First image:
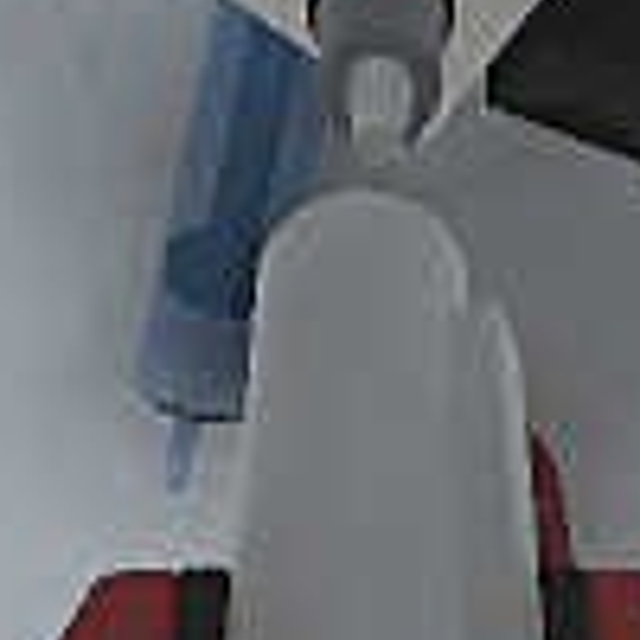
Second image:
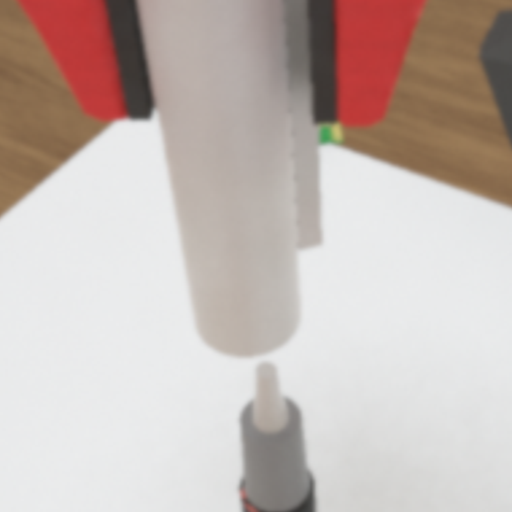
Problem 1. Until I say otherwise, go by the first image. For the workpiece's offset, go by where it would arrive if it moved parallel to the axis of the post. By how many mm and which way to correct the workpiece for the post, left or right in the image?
0.8 mm right
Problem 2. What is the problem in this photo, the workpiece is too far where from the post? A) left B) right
A
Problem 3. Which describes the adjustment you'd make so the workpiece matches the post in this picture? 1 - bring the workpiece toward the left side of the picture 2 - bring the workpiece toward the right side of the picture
2
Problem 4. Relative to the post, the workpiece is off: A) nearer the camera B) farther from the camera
B
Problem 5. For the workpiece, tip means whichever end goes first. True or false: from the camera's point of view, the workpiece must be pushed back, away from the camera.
False
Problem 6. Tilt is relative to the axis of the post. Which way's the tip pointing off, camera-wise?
Toward the camera.
